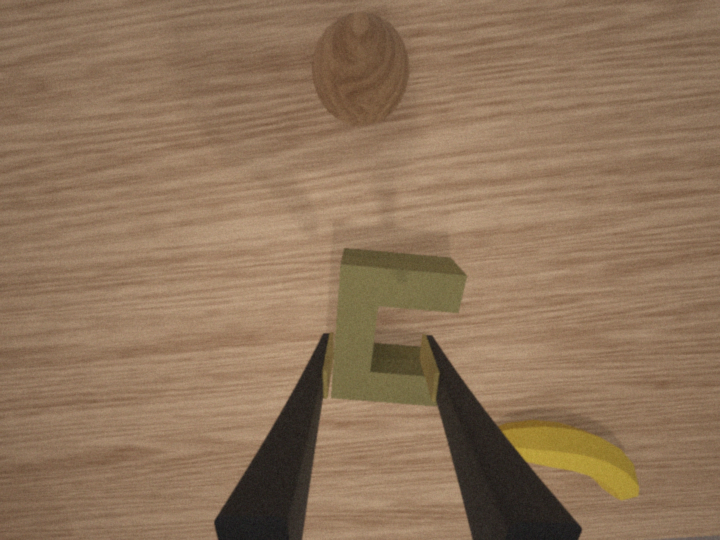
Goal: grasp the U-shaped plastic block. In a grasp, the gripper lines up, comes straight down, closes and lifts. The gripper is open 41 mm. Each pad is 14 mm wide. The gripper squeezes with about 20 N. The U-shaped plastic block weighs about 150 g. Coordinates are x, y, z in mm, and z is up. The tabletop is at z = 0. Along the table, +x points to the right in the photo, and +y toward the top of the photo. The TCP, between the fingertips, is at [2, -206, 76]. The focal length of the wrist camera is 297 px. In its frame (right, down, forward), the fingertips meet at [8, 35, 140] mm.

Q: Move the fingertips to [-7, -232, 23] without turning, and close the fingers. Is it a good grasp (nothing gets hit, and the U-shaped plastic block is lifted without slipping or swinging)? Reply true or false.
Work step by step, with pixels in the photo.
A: Open fingertips: [329, 331] and [391, 333]
Their height above the table: 23 mm
Way in: clear.
The fingers overlap it by 11 mm from their tips.
Width at the pads: 25 mm
Once gripped, the pads press on it head-on.
Weight: about 150 g
Center of mass: [381, 327], 18 mm horizontally from the middle of where it's gripped
The pads can hold that.
Answer: true
